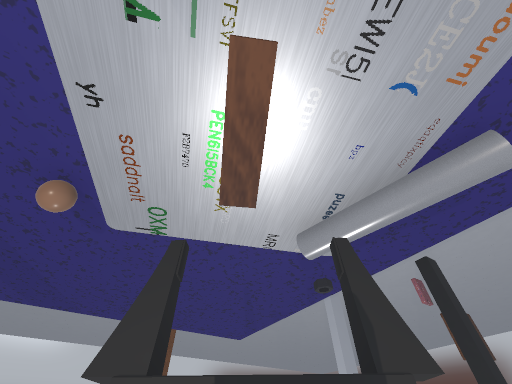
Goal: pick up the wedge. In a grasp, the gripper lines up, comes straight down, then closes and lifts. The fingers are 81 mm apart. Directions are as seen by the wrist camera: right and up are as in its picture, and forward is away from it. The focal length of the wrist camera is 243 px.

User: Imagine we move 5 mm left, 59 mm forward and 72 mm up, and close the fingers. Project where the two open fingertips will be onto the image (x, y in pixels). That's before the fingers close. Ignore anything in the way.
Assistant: [201, 139] and [302, 137]

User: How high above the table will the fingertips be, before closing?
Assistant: 10 mm

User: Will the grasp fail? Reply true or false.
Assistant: false

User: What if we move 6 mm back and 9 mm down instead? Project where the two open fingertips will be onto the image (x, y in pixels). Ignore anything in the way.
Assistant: [184, 263] and [334, 260]

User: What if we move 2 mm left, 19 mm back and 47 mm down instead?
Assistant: [172, 347] and [338, 345]

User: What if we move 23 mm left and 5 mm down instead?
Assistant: [146, 253] and [289, 250]

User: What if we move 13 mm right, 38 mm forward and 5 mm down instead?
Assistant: [220, 239] and [332, 237]

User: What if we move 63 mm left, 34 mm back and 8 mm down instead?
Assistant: [19, 278] and [207, 275]

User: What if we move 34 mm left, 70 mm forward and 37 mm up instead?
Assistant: [171, 183] and [266, 181]

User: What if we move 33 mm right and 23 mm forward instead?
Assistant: [246, 236] and [369, 234]

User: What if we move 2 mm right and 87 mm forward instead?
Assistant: [216, 223] and [303, 222]
